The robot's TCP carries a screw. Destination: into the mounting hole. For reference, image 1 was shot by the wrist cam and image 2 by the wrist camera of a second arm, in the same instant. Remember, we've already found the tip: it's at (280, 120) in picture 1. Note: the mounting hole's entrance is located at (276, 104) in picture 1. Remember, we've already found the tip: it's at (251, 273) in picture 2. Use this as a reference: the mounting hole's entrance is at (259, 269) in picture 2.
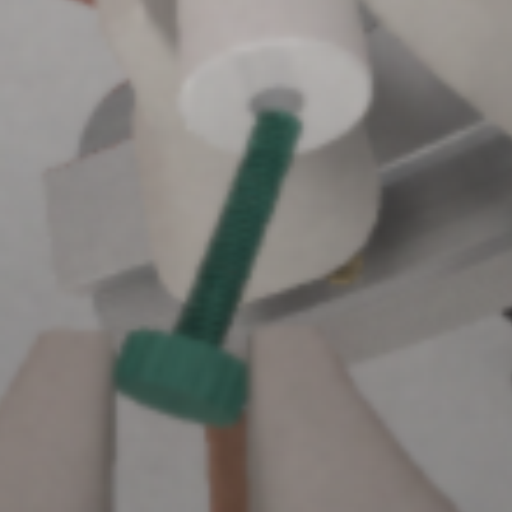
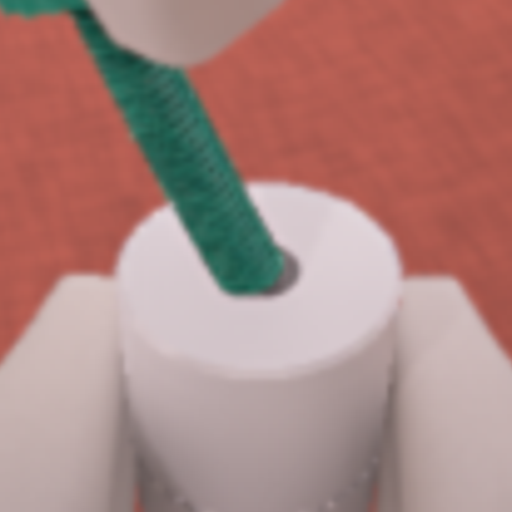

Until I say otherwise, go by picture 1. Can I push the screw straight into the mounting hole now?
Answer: No. Tilt the screw's rear end 21° to the right and 6° nearer to the camera, pivoting on its tip. Shift the screw 1.1 mm nearer to the camera. Then push it straight in.
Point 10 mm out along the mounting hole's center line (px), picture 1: (286, 207)
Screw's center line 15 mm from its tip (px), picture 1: (219, 284)
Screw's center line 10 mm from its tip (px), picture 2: (178, 140)
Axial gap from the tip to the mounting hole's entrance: 0.8 mm
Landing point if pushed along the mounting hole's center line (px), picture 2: (251, 283)
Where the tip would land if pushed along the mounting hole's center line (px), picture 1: (279, 112)
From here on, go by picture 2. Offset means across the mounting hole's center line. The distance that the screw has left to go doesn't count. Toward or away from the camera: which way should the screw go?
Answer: Away from the camera
